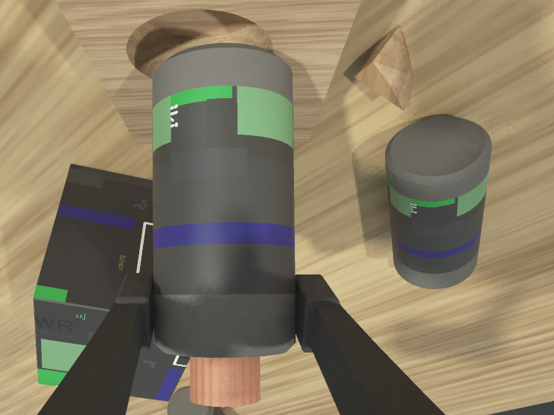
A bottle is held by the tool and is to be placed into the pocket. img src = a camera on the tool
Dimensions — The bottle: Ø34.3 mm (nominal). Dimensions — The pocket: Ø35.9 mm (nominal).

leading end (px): x=221, y=72
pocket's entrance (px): x=199, y=54
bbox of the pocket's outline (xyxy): [126, 9, 272, 88]
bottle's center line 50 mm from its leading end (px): x=223, y=275
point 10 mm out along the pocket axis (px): x=199, y=93
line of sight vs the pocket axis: 61°
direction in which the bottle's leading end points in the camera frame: [-0.01, -1.00, 0.02]
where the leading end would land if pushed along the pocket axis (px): x=221, y=55
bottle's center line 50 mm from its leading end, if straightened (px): x=221, y=274
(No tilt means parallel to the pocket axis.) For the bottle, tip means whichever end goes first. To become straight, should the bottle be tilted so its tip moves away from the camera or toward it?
It should be tilted so its tip moves away from the camera.
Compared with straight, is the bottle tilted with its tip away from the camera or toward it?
It's tilted with its tip toward the camera.
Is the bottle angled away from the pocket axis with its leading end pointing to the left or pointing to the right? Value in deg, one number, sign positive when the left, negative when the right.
1
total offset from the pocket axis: 6 mm
